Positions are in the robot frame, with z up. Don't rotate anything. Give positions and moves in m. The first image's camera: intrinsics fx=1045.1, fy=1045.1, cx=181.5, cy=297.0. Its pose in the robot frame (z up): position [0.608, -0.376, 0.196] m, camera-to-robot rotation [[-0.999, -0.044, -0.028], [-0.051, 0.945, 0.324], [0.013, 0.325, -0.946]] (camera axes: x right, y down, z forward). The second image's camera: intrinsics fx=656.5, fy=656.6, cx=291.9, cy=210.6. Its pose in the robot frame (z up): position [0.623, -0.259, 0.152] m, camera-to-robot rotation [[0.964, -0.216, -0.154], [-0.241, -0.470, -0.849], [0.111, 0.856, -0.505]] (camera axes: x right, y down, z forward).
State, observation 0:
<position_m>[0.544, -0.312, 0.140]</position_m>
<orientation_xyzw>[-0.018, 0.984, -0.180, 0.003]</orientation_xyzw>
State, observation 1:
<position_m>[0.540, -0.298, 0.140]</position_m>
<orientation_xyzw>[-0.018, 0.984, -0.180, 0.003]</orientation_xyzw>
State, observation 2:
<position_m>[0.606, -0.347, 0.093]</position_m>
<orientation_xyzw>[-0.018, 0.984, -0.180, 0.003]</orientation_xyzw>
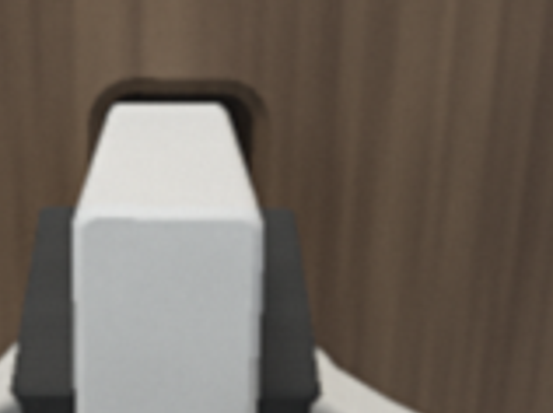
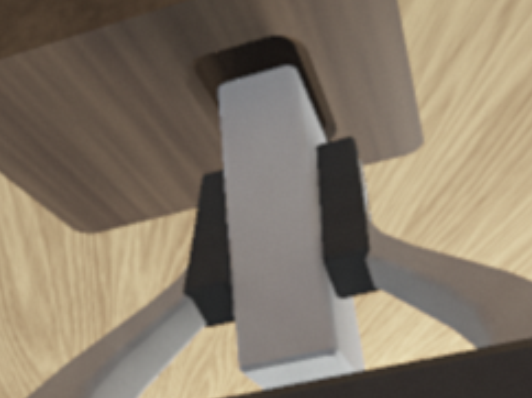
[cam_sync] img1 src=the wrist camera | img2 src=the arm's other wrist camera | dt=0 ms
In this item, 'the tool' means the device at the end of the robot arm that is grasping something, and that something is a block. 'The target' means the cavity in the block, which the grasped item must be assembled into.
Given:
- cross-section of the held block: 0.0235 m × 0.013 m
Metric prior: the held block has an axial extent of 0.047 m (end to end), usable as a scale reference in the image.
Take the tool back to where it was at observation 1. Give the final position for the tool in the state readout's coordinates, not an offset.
[0.540, -0.298, 0.140]
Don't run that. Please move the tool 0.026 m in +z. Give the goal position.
[0.606, -0.347, 0.119]
